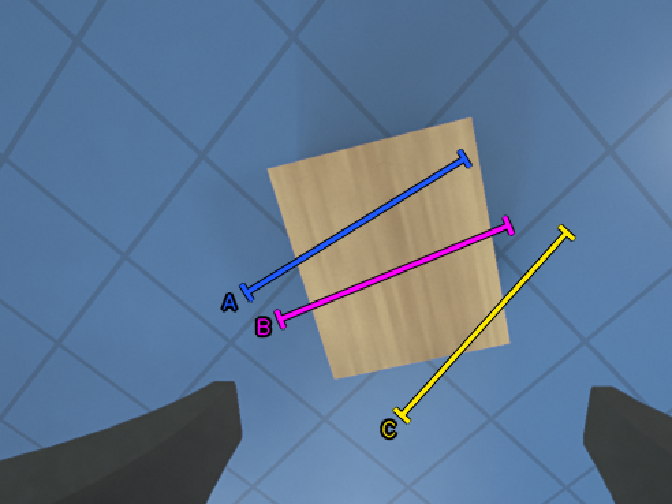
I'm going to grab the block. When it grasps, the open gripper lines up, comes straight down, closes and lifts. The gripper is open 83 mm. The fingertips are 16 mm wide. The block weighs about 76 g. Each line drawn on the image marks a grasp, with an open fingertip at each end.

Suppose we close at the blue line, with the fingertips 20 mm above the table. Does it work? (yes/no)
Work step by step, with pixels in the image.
Open fingertips: [246, 292] and [464, 158]
Way in: a finger hits the block at [469, 128].
Answer: no
